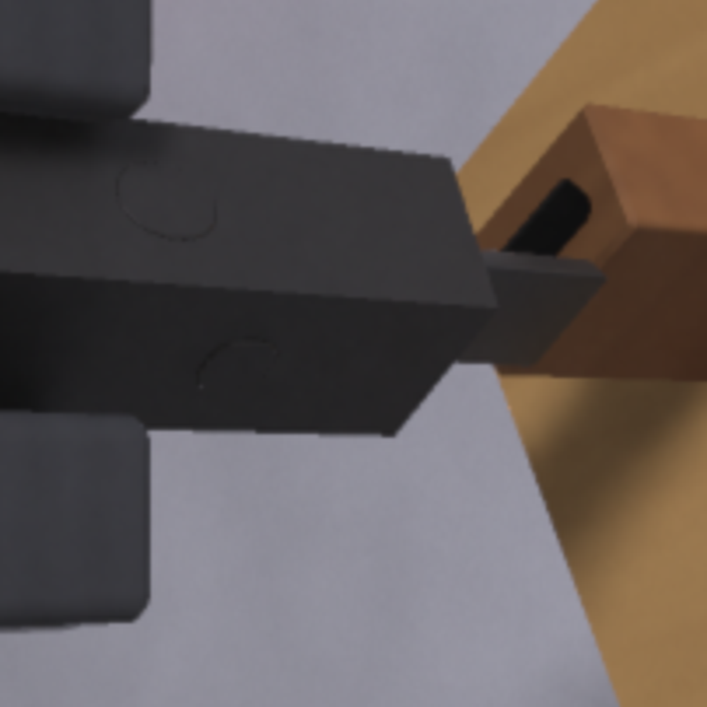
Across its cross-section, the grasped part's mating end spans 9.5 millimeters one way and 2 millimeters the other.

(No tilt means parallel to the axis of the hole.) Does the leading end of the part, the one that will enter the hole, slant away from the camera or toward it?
toward
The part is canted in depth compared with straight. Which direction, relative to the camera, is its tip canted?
Toward the camera
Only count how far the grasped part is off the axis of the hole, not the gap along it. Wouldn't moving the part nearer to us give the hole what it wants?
No
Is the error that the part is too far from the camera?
No
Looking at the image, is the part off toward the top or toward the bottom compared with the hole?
It's off toward the bottom of the image.
